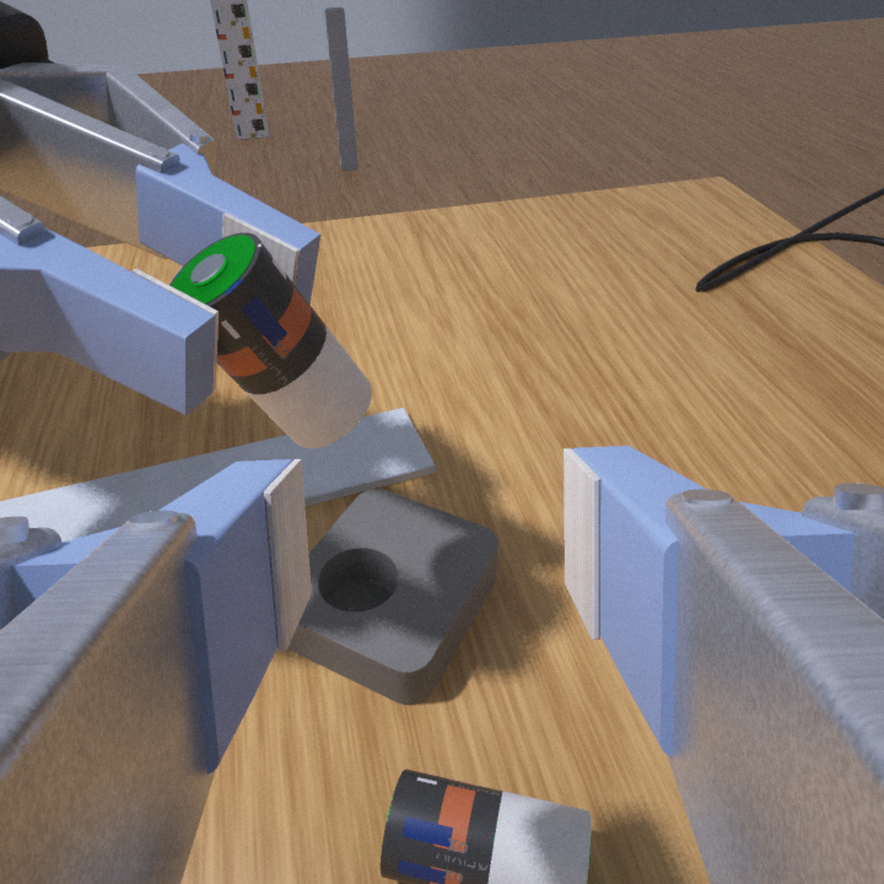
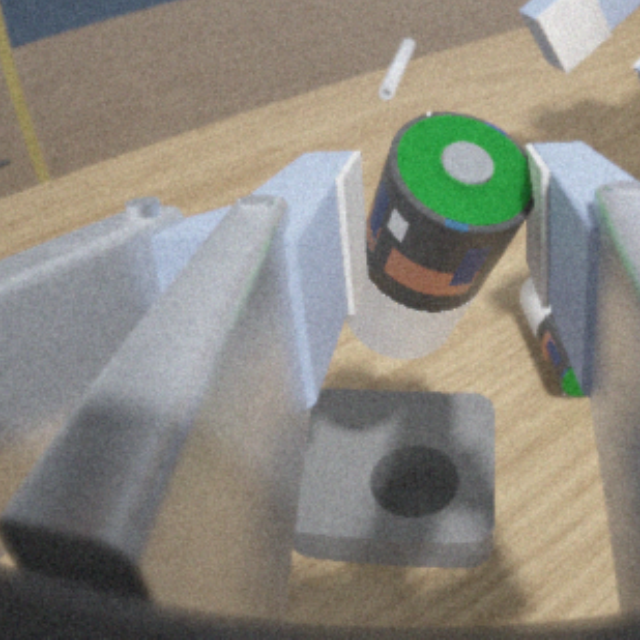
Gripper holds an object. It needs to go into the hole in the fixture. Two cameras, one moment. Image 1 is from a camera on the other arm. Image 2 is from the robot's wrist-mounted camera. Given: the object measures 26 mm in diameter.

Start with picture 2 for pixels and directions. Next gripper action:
Swing the object's tail end 15.5° left and 21.2° away from the camera, pivoting on its lower end. Move the object 1.9 mm left. Then guide it straight in.
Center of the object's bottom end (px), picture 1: [330, 409]
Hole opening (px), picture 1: [358, 578]
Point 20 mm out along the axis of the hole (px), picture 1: [352, 539]
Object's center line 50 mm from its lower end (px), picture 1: [210, 271]
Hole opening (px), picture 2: [414, 480]
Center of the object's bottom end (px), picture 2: [399, 307]
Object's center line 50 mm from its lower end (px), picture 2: [466, 166]
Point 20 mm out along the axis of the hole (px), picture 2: [409, 444]
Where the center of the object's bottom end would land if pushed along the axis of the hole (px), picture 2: [420, 480]
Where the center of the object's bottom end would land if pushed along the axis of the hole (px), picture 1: [355, 582]
